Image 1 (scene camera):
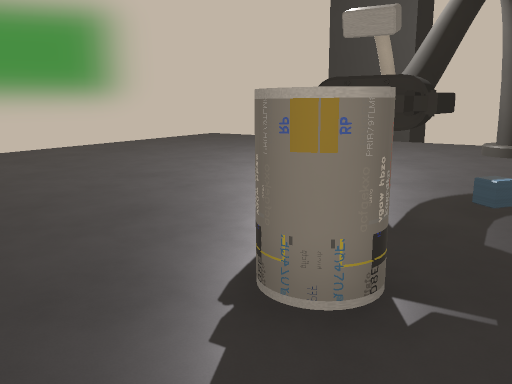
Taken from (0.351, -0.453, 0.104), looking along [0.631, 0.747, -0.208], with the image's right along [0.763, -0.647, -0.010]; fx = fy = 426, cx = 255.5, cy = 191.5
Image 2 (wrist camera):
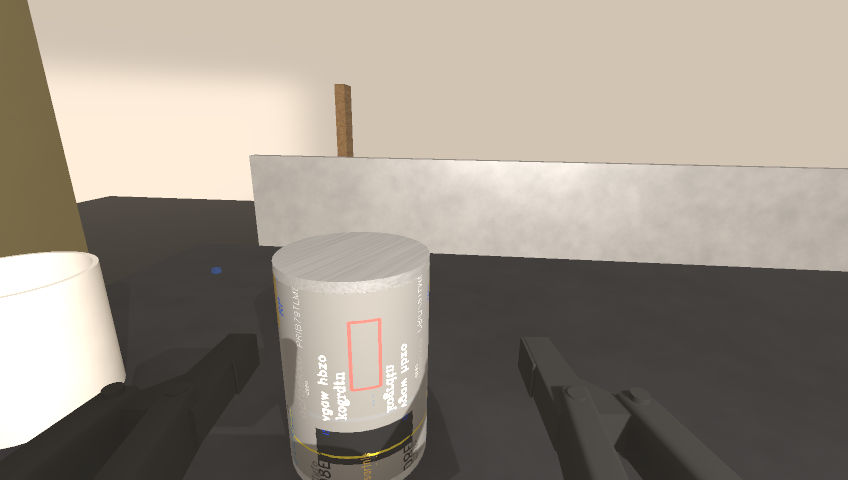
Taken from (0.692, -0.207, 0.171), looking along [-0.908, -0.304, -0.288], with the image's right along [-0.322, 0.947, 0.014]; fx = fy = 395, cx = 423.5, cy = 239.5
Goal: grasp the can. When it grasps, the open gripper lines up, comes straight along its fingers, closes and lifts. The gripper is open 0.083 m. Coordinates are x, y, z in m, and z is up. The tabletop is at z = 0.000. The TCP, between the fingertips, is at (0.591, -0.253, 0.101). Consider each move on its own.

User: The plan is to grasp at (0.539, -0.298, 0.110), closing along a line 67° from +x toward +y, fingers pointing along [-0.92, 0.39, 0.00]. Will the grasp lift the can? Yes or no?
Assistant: Yes

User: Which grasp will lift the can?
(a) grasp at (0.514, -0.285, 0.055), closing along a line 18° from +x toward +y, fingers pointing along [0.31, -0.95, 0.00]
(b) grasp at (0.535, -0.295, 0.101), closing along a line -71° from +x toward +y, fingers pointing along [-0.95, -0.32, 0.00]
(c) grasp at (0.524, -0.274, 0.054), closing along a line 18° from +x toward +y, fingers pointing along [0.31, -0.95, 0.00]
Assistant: (b)

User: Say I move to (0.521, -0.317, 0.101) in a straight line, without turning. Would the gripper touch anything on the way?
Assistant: Yes.

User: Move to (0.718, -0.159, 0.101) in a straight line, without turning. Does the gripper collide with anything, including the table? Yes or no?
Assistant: No

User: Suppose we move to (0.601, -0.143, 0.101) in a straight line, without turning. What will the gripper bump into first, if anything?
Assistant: Nothing

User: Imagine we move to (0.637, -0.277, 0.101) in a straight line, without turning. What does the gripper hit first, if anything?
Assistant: Nothing
